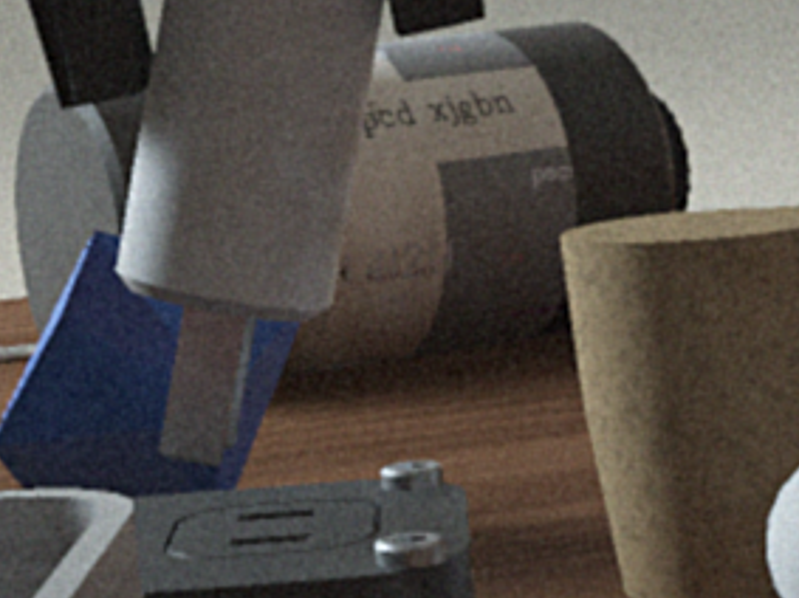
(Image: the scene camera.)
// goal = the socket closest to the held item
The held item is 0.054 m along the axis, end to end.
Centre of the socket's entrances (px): (273,527)
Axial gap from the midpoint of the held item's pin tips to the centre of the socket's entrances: 8 mm
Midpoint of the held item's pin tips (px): (197,452)

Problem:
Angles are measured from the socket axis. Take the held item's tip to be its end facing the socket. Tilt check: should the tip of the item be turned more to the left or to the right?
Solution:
right

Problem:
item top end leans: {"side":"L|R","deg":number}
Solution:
{"side":"R","deg":15}
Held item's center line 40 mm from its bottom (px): (262,71)

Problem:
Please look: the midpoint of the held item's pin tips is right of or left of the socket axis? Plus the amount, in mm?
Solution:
Left, 7 mm

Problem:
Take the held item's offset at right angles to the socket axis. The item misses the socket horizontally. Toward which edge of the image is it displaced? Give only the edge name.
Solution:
left
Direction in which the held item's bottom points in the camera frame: [-0.16, 0.98, 0.05]
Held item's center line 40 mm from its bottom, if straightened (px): (157,67)

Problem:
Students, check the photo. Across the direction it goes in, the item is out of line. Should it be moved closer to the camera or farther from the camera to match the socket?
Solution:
Closer

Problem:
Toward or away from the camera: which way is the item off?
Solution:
Away from the camera
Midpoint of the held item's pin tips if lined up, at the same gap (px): (266,451)

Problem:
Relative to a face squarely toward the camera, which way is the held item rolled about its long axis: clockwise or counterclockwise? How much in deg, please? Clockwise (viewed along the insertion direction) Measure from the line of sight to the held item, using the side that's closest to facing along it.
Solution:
Clockwise, 5°
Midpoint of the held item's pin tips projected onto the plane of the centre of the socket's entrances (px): (204,526)
